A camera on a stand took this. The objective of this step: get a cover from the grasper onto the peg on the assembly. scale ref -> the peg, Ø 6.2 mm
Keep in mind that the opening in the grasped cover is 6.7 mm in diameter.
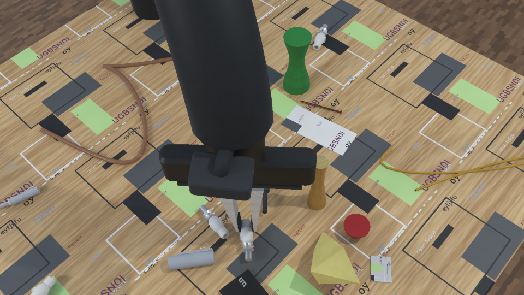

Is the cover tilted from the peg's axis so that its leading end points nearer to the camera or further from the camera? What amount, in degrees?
1° nearer
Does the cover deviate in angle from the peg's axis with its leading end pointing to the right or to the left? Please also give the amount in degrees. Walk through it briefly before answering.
Leading end at [245, 220]
50 mm back along its center line: [248, 258]
If it were straight, that would be at [244, 258]
The difference has a component of 4.5 px to the right
At about 0.83 px/mm, that's 4.5 / 0.83 = 5.4 mm
Its tail end leans asin(5.4 / 50) = 6° that way, so its leading end points to the left
Answer: 6° left
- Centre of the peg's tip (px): [264, 212]
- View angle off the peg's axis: 62°
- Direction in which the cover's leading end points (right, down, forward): [-0.09, -0.82, 0.56]
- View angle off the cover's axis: 63°
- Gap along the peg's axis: 11.1 mm
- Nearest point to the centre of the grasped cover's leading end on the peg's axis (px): [264, 220]
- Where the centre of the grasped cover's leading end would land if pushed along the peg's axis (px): [245, 212]
